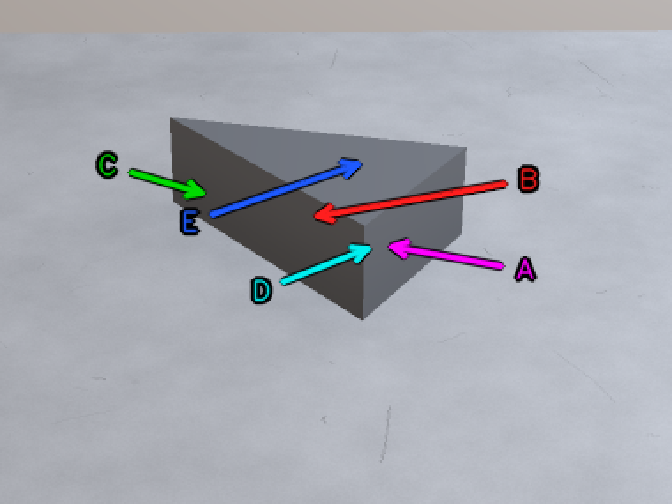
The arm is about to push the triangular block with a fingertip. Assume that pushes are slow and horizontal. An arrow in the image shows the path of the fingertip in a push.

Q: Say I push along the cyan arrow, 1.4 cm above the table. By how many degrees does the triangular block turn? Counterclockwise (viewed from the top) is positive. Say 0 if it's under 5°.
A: 30
